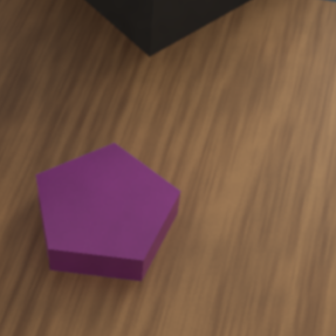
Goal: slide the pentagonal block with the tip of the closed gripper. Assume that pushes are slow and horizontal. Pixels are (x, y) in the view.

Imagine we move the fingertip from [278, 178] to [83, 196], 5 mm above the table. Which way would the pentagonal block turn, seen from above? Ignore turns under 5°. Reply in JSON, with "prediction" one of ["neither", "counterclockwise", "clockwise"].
{"prediction": "counterclockwise"}
